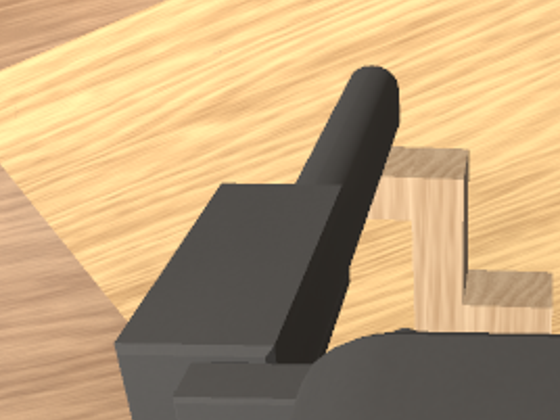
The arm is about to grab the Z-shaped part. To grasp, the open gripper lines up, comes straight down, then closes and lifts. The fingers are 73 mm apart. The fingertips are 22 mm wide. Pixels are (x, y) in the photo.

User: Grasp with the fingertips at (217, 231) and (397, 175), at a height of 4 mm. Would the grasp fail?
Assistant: Yes
